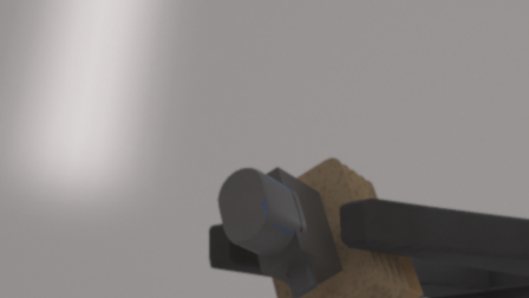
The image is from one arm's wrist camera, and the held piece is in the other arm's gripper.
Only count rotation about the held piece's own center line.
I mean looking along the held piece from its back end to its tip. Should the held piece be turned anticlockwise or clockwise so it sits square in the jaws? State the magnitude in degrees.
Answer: 22° anticlockwise
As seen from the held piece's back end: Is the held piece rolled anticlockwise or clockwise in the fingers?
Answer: clockwise
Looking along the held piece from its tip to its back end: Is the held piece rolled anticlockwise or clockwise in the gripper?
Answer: anticlockwise
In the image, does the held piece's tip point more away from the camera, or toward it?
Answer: toward
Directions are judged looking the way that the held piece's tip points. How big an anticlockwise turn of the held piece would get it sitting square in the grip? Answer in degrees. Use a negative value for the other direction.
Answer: 22
